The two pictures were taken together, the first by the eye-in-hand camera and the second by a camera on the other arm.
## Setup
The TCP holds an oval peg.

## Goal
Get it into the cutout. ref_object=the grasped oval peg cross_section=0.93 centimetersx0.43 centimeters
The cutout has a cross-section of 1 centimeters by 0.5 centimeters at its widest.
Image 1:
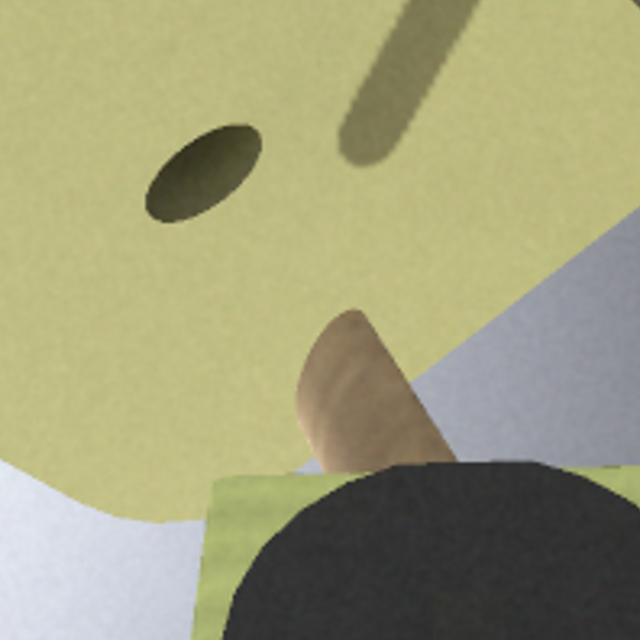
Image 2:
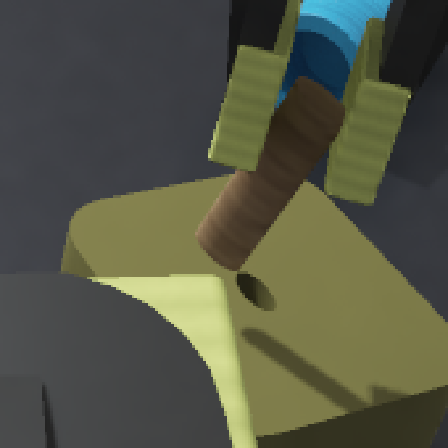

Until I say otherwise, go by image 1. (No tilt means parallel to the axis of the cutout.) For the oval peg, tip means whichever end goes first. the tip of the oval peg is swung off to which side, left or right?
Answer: left

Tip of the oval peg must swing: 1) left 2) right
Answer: 2

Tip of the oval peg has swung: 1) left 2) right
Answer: 1

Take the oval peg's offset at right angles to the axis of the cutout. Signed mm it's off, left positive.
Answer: -7 mm

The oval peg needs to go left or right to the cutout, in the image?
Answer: Left

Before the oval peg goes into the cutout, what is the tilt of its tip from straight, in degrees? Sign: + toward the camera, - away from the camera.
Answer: -12.6°

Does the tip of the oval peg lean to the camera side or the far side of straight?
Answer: It leans to the far side, by 12.6°.

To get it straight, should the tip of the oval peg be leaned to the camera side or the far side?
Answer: Lean it 12.6° to the camera side.

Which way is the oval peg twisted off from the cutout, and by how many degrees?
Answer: Counterclockwise, 23.1°

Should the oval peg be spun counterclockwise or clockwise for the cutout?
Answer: Clockwise

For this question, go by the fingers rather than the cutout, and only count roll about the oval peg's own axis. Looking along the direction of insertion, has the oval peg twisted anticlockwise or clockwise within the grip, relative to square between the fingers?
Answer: clockwise

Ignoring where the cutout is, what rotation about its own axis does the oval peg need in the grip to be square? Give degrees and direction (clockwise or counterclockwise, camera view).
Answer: 26.9° counterclockwise

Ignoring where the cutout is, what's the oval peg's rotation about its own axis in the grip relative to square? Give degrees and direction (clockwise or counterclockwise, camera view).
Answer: 26.9° clockwise

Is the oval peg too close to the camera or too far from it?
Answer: Too far

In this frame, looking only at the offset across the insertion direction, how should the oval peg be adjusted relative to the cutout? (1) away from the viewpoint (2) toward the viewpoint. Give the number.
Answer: 2
